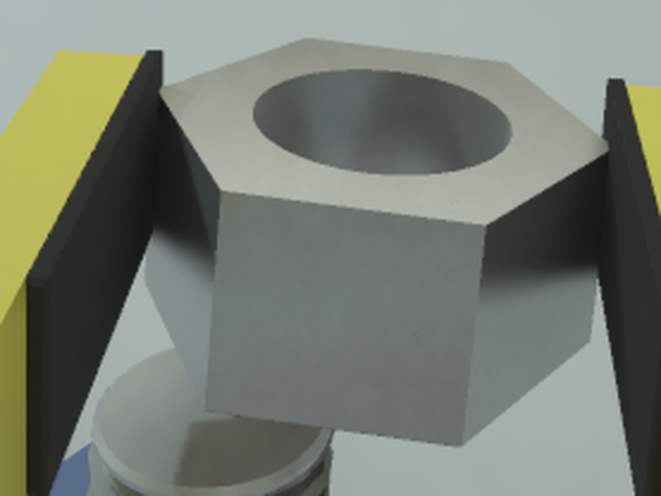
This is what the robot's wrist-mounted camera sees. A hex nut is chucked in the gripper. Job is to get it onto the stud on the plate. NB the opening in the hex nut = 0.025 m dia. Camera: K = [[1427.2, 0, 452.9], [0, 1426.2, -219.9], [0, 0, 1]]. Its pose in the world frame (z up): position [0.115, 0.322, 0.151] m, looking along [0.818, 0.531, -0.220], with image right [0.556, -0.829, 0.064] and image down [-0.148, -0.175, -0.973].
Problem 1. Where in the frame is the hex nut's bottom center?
(364, 313)
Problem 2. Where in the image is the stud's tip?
(214, 408)
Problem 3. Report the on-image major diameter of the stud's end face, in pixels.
227 px
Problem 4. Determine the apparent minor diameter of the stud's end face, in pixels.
145 px
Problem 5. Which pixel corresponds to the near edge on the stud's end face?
(204, 487)
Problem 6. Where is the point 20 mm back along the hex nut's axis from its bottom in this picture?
(382, 121)
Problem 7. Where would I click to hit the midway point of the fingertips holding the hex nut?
(381, 146)
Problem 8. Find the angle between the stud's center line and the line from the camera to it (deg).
53.4°
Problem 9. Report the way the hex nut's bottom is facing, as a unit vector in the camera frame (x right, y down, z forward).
[-0.10, 0.98, 0.16]
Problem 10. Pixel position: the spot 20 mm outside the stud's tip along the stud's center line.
(220, 222)
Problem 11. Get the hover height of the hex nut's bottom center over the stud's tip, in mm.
9.1 mm
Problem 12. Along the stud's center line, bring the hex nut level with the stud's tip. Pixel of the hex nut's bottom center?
(359, 394)
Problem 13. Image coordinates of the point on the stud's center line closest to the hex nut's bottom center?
(216, 325)
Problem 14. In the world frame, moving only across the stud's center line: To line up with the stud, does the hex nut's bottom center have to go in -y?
No
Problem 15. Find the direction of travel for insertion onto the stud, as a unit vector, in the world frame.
[0.00, 0.00, -1.00]
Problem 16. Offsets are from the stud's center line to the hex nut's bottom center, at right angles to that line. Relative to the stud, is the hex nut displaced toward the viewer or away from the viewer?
Away from the viewer
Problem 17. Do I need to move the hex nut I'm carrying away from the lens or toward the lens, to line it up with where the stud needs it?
I need to move it toward the lens.
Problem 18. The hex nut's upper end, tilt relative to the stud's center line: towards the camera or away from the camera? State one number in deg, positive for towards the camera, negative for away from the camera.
-3.2
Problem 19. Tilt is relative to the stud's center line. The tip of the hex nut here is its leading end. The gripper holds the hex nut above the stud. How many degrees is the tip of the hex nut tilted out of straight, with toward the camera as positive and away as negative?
+3.2°
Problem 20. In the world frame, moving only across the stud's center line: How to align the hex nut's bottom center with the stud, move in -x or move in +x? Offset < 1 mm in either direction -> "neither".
-x
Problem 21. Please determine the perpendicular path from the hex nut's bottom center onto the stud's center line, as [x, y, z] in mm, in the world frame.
[-10.6, 9.7, 0.0]
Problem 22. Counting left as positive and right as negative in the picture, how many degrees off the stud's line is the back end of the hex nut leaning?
-2.2°
